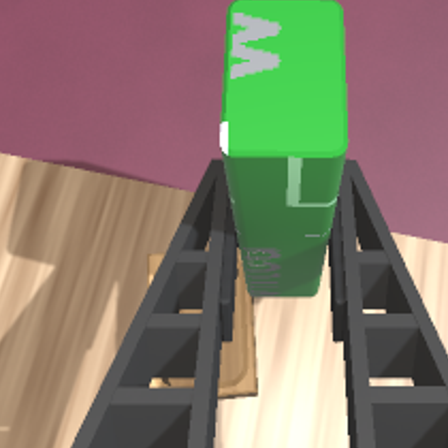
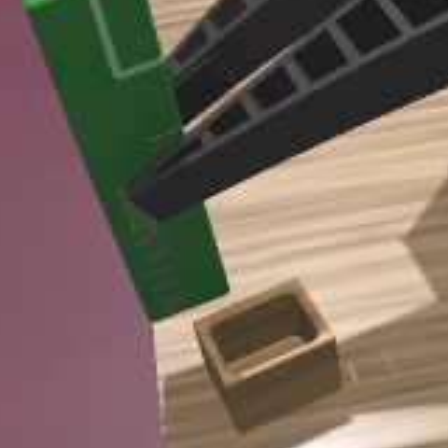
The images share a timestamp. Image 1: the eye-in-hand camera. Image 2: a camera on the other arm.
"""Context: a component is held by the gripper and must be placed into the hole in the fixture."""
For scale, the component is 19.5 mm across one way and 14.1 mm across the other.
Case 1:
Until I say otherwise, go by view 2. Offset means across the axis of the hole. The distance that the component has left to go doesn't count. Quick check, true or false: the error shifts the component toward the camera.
False

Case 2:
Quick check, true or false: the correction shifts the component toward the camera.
True

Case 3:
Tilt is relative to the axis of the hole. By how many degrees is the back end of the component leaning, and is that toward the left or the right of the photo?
2°, toward the left.

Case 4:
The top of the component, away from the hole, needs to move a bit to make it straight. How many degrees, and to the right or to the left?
2° to the right

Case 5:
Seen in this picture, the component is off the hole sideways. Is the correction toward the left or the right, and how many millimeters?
Toward the right, 14.8 mm

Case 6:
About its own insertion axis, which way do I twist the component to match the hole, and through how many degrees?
Counterclockwise, through 5 degrees.
